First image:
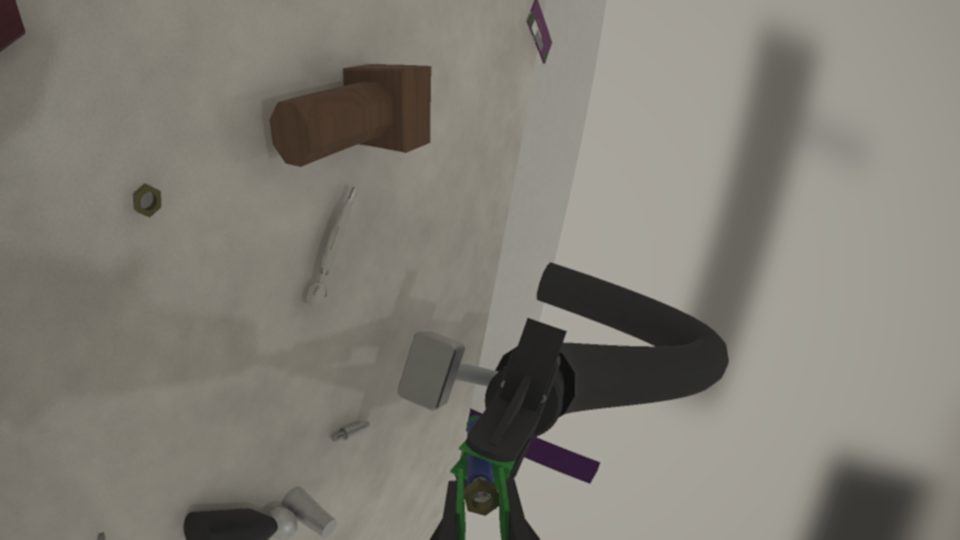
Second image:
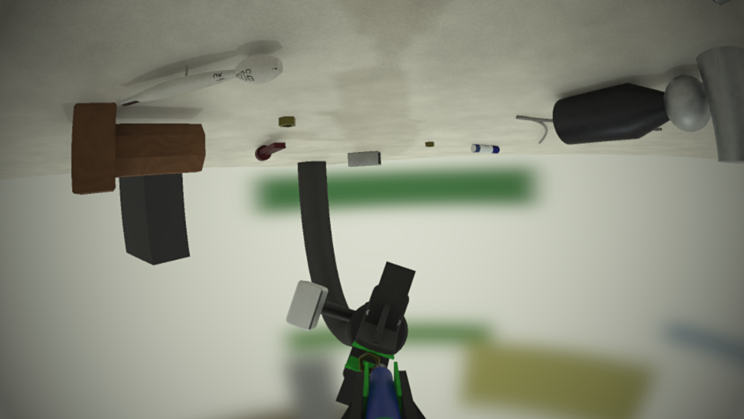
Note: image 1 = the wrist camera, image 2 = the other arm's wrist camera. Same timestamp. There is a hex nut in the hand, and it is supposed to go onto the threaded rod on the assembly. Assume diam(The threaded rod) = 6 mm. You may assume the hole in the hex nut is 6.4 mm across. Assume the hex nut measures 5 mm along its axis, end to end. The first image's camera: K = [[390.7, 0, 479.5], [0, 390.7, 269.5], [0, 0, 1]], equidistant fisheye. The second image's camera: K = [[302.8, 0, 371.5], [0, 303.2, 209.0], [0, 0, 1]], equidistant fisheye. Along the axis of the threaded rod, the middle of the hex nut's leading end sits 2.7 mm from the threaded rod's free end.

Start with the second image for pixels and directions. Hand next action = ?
Swing the hex nut's rear end 3° right, pivoting on its leading end. Shift the hex nut 5.3 mm right and 2.0 mm toward the bottom of the picture. Then slide it straight on.
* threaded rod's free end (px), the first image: [481, 503]
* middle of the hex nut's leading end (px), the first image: [481, 493]
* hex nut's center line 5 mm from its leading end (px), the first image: [482, 500]
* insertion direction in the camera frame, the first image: [-0.03, 0.04, 1.00]
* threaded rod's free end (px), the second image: [380, 369]
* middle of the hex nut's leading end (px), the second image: [369, 364]
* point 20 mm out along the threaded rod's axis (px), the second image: [380, 360]
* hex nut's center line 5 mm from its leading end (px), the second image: [369, 361]
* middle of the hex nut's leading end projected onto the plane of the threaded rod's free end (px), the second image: [369, 365]
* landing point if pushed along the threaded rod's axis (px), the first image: [480, 489]
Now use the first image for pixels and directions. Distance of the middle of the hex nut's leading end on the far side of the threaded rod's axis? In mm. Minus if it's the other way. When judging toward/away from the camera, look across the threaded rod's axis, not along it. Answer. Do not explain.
-5.7
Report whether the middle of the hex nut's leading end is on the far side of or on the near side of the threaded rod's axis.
near side
